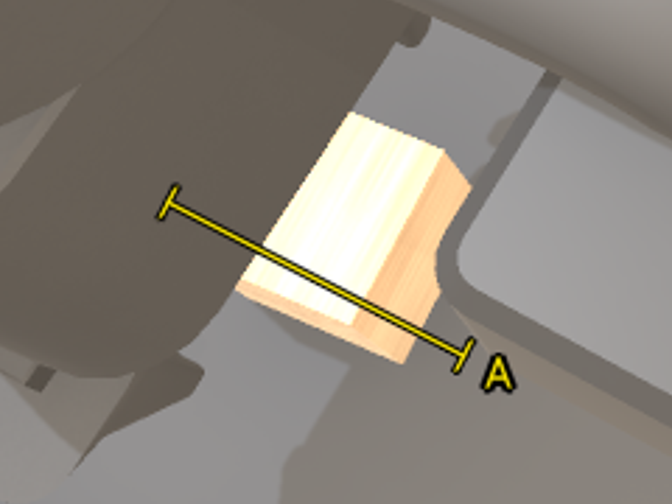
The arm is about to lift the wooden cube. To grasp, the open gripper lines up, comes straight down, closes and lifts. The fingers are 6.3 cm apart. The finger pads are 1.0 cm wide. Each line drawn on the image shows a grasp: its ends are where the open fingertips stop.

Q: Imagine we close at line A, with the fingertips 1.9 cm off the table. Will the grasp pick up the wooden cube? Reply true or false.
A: true
